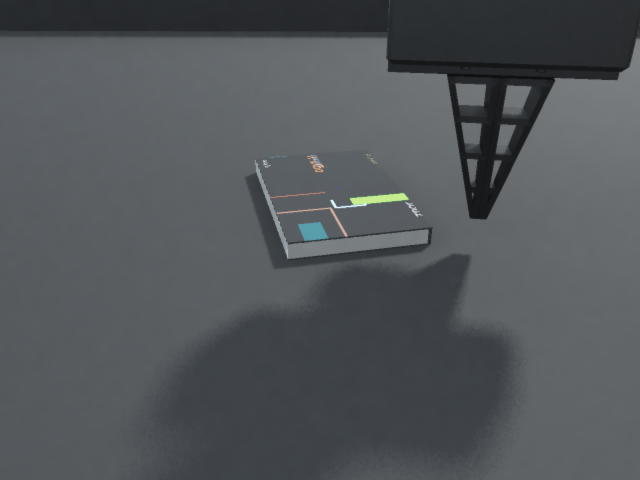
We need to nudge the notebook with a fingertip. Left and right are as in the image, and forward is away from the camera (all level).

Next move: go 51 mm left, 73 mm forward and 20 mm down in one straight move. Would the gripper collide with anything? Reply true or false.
true
